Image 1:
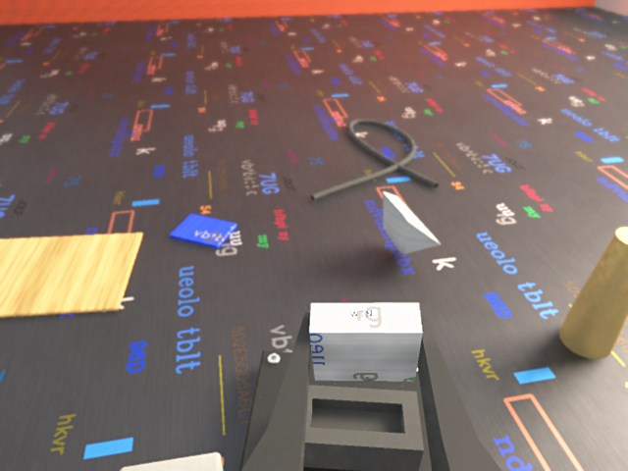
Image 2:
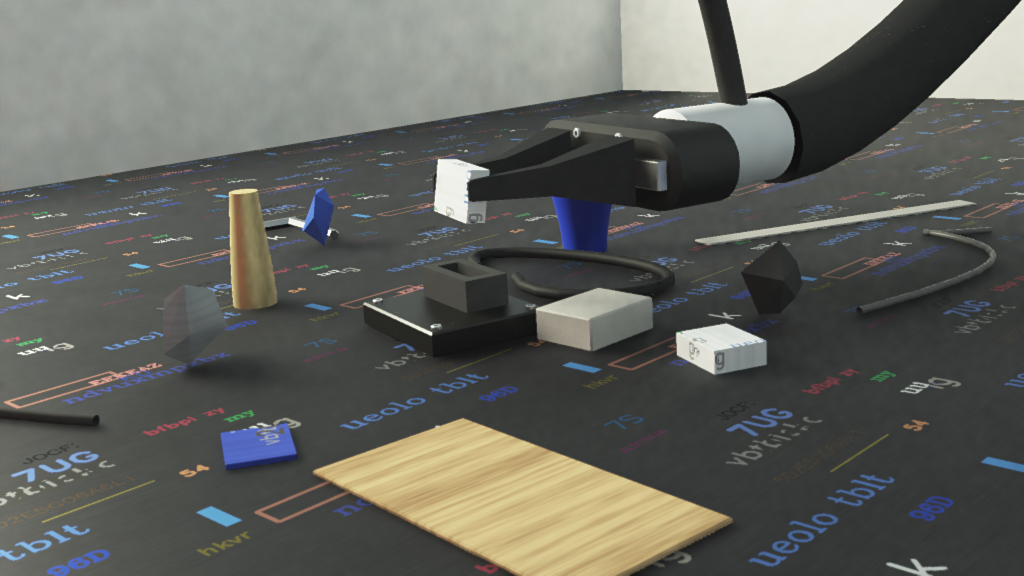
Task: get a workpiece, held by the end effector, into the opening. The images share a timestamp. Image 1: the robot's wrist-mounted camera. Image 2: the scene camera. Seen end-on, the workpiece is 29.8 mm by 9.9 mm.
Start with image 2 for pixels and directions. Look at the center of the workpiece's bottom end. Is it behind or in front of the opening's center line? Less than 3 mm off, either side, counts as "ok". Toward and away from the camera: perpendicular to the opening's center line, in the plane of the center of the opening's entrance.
ok
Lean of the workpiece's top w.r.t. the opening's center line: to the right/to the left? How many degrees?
9° right
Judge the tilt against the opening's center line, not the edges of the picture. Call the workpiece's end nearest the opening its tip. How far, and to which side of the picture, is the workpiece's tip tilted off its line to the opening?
9° to the left
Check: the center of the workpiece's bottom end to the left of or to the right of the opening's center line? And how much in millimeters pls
0.4 mm left
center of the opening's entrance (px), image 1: (357, 415)
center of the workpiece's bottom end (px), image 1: (364, 366)
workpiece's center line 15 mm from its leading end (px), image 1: (364, 337)
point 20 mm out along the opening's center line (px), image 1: (361, 377)
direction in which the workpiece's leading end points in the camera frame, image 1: [0.06, 0.73, 0.68]
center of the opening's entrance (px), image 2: (463, 269)
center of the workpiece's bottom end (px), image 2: (459, 216)
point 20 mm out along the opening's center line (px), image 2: (460, 227)
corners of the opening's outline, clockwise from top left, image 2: (437, 265), (457, 262), (490, 273), (469, 277)
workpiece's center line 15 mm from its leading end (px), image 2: (461, 184)
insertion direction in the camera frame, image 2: [0.05, 0.97, 0.25]
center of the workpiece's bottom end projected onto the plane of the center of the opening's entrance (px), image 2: (462, 269)
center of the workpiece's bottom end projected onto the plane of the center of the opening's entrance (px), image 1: (358, 414)
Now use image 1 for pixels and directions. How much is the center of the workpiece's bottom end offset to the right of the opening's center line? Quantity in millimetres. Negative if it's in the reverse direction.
+0.5
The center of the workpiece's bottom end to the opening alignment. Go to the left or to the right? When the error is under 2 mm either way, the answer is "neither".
neither
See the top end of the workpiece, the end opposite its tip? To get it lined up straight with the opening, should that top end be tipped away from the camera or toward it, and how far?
Away from the camera, 8 degrees.
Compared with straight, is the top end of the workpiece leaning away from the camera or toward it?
Toward
